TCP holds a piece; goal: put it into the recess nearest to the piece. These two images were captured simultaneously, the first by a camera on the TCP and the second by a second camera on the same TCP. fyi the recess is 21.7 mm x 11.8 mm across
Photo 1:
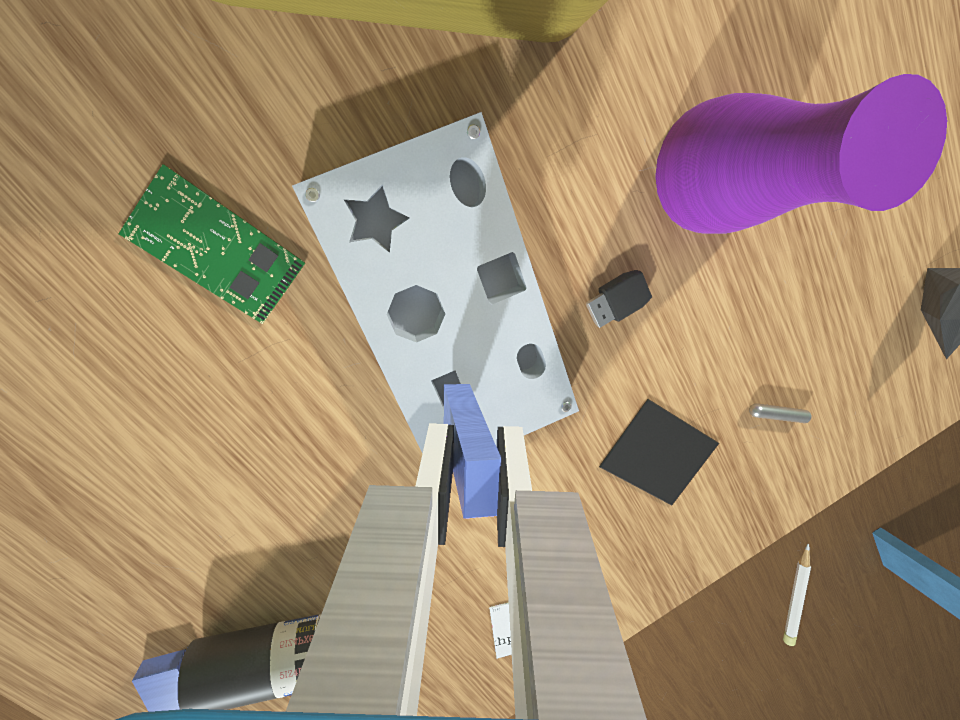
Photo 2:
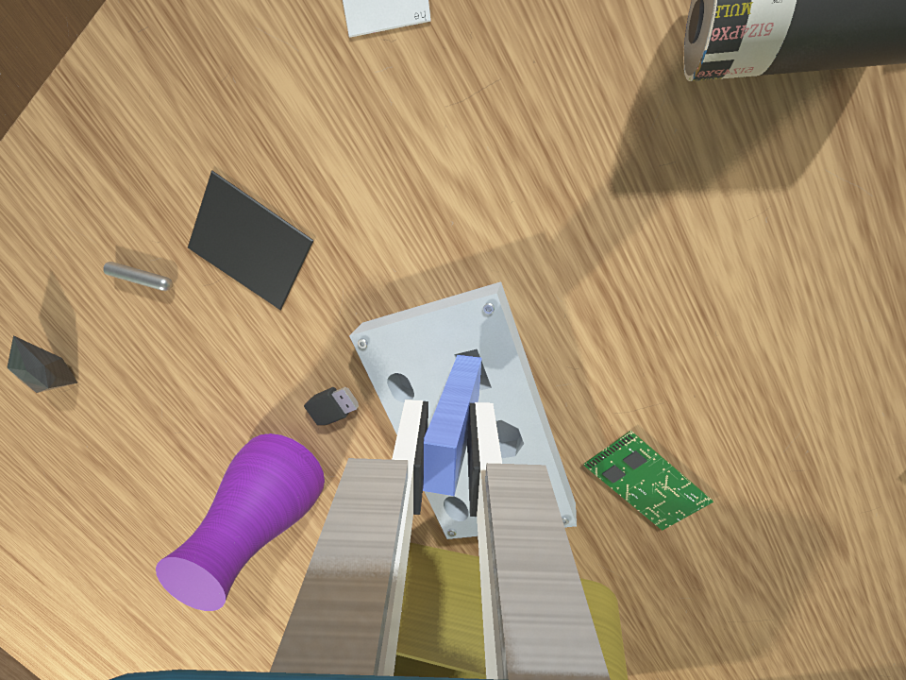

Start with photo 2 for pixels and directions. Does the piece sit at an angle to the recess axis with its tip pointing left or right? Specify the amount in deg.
1 degree left

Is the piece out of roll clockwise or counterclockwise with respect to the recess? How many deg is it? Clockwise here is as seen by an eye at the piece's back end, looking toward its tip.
22 degrees clockwise

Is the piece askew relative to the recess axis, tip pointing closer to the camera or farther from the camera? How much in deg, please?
1 degree farther

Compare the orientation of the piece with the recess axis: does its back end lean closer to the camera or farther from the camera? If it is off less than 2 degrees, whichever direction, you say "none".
none

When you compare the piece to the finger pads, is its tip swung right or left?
Right

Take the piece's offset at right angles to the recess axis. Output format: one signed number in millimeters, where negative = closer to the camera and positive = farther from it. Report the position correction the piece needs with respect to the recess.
1.5

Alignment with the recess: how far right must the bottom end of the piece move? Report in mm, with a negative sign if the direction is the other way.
1.2

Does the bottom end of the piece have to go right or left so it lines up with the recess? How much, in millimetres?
1.2 mm right
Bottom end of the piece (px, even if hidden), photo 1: (456, 406)
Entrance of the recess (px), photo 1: (452, 395)
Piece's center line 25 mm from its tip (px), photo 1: (464, 432)
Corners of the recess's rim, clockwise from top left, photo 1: (430, 380), (455, 370), (472, 410), (448, 420)
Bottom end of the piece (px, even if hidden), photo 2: (468, 376)
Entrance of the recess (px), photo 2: (473, 371)
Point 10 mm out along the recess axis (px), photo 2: (469, 381)
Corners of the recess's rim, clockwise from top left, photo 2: (453, 354), (477, 348), (491, 387), (469, 392)
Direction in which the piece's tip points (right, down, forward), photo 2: [0.19, -0.41, 0.89]
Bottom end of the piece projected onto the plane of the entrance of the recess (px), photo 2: (471, 367)
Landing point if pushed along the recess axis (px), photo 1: (453, 399)

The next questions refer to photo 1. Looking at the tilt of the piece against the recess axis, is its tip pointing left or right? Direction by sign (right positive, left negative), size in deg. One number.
1
